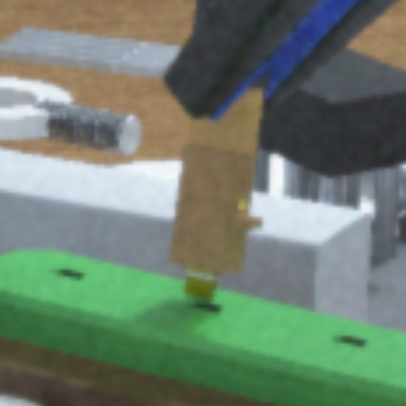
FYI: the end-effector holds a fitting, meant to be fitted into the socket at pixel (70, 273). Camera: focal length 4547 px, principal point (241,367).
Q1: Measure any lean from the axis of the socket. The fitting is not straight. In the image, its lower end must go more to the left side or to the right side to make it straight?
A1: right
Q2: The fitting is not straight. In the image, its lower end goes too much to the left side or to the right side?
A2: left
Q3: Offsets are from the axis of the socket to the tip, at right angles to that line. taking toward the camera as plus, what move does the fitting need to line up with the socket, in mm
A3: -11 mm
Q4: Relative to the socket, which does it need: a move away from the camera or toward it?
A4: away
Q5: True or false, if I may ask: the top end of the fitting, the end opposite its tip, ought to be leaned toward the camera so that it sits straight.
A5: True
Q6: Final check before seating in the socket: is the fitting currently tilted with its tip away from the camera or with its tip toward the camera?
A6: It is tilted with its tip 9° toward the camera.
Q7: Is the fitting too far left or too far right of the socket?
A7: right
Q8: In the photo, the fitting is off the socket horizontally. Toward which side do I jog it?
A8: The left side
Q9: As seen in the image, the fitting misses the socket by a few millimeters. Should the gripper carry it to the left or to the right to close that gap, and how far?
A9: To the left, 20 mm
